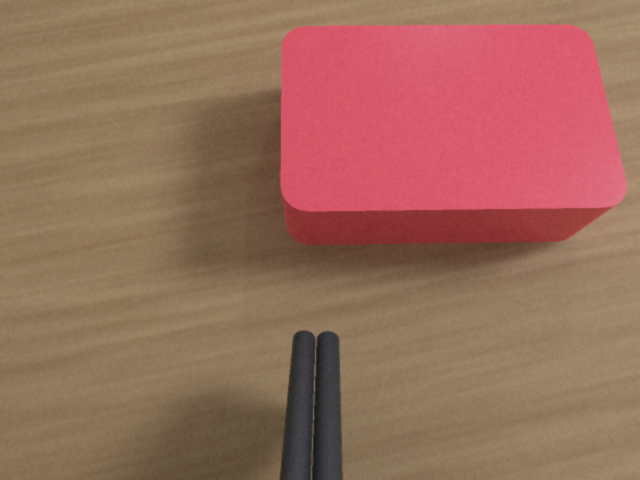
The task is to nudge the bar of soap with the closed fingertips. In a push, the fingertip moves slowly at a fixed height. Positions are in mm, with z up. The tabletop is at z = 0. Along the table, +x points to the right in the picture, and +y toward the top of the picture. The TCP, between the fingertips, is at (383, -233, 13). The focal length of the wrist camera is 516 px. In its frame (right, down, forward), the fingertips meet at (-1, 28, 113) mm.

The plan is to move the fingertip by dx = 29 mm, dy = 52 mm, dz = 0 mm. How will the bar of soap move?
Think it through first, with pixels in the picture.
The push goes from (315, 367) to (428, 155).
In the picture, it goes mostly up.
The center of mass is at (435, 136). Projected to the push's height, it's at (436, 132).
The push's line passes through the center of mass.
Pushing up, through the center of mass, slides it with almost no turn.
Answer: It slides along with almost no turn.
